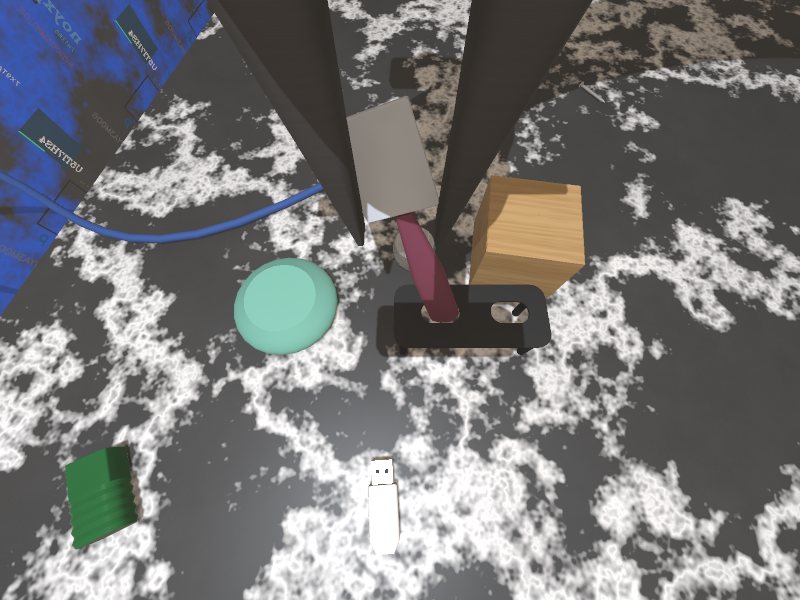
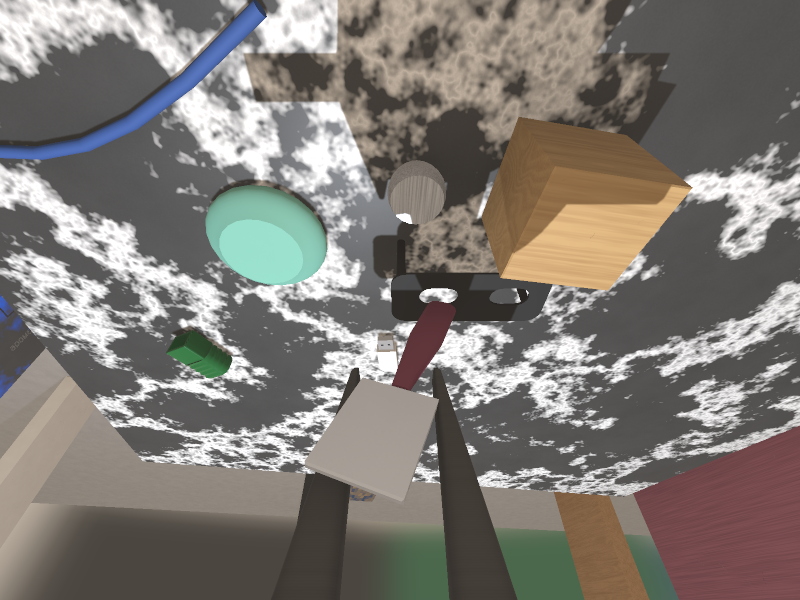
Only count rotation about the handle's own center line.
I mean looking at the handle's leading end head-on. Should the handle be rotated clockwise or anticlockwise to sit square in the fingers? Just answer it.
clockwise
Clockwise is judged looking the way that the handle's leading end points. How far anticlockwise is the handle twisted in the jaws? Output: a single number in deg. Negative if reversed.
-3
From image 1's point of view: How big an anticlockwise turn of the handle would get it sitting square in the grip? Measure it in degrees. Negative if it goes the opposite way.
3
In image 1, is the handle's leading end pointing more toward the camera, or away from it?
away
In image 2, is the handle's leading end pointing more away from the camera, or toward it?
away
